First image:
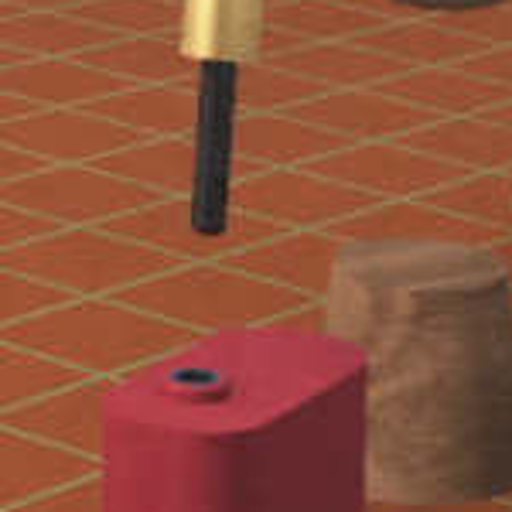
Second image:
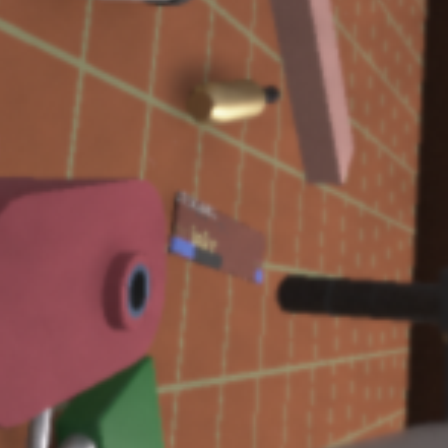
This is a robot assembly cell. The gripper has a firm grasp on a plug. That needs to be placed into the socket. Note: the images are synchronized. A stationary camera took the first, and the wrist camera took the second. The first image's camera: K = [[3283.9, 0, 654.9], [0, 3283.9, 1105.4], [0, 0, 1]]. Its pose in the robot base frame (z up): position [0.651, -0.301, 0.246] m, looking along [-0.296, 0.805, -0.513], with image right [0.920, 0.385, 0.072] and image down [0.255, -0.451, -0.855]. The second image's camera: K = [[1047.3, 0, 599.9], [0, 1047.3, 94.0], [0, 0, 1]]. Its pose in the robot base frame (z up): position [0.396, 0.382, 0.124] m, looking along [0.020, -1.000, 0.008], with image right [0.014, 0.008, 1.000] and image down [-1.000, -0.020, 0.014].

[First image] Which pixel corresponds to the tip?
(207, 233)
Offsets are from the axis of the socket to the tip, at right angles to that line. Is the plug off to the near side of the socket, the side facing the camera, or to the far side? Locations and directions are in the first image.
far
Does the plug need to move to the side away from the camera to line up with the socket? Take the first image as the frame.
No
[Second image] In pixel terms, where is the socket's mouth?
(138, 290)
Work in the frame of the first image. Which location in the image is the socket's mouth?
(195, 377)
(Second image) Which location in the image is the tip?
(282, 292)
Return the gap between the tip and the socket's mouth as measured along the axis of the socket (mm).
25.4
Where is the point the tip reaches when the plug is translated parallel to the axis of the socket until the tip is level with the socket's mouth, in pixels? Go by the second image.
(128, 291)
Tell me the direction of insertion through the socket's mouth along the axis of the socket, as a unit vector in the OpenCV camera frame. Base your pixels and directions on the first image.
[-0.07, 0.86, 0.51]
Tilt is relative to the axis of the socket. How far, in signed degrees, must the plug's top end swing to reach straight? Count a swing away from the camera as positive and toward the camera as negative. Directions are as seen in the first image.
-10°
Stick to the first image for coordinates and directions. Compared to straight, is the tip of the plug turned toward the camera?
Yes
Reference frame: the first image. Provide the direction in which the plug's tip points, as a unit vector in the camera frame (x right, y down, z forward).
[-0.12, 0.93, 0.35]
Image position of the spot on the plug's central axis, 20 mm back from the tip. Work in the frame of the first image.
(215, 116)
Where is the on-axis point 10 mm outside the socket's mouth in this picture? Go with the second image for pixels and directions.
(197, 291)
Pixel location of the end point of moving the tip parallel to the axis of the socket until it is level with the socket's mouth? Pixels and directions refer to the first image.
(207, 372)
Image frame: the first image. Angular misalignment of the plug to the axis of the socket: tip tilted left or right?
Left
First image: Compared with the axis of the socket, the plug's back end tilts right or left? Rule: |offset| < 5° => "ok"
ok
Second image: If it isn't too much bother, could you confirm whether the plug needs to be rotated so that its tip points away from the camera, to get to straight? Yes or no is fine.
No
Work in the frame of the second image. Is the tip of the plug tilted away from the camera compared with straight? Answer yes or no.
yes
